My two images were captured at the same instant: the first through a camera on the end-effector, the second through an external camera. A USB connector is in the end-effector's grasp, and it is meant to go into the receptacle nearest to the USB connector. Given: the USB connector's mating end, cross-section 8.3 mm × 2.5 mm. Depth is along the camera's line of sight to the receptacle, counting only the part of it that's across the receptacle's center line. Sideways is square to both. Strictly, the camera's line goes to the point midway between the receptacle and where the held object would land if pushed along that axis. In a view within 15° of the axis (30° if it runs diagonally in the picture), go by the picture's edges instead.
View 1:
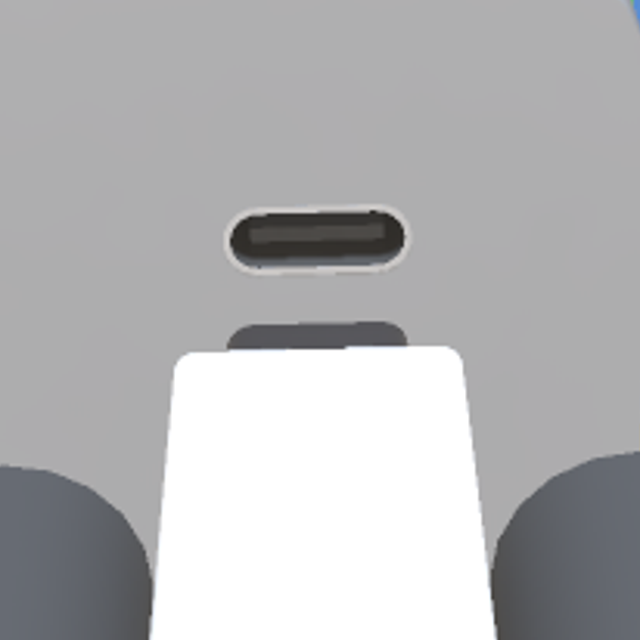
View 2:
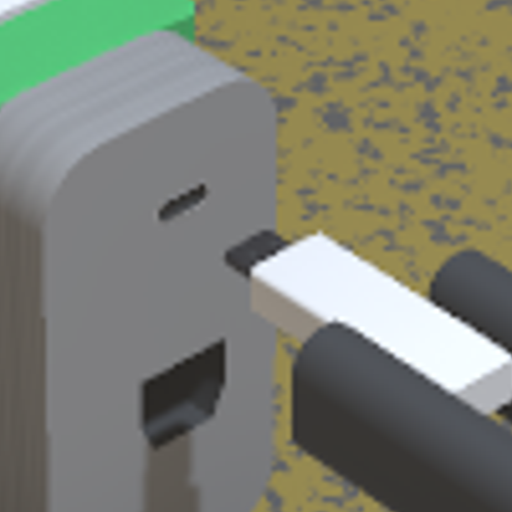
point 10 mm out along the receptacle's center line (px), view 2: (234, 236)
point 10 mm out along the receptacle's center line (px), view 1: (318, 321)
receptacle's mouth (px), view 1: (317, 239)
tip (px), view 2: (246, 245)
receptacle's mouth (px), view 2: (182, 203)
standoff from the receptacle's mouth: 12.5 mm
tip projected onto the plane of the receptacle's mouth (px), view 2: (182, 204)
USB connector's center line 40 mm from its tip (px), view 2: (467, 387)
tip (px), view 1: (317, 346)
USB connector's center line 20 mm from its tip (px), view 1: (320, 556)
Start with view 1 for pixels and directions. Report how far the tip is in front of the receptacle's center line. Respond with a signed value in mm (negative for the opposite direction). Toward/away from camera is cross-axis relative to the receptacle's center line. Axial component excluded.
-0.1
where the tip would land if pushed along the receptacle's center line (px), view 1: (315, 242)
